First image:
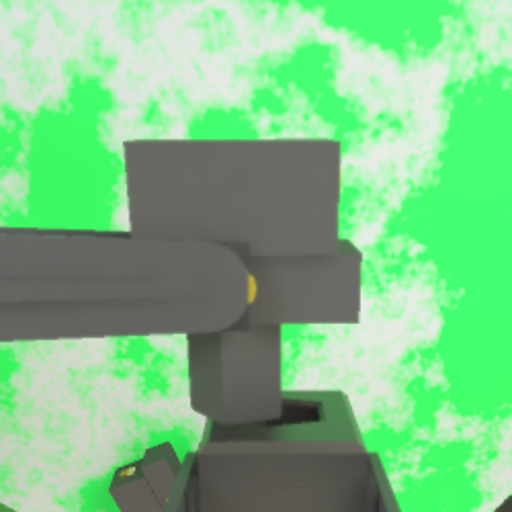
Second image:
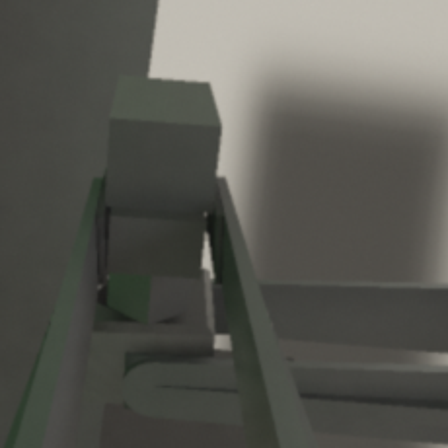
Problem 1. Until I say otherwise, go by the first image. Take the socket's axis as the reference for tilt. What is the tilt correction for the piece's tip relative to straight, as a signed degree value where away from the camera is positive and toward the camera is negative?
-2.9°

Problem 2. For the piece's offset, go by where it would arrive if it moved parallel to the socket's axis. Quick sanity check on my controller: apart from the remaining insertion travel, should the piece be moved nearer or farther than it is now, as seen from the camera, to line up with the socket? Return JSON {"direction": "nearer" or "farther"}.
{"direction": "farther"}

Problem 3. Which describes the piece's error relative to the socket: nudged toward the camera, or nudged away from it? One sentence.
It's nudged toward the camera.

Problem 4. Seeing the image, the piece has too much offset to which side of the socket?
The left

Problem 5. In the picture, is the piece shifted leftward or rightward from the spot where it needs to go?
It's shifted leftward.

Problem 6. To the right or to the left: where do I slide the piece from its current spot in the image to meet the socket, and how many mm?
To the right, 8.8 mm
